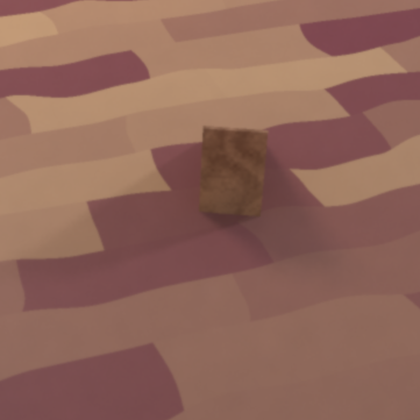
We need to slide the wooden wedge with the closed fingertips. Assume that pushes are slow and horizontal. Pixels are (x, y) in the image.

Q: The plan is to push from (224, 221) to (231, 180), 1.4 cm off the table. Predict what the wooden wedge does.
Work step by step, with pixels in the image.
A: In the image, it goes mostly up.
The center of mass is at (233, 159).
The push's line passes through the center of mass.
Pushing up, through the center of mass, slides it with almost no turn.
Answer: It slides along with almost no turn.
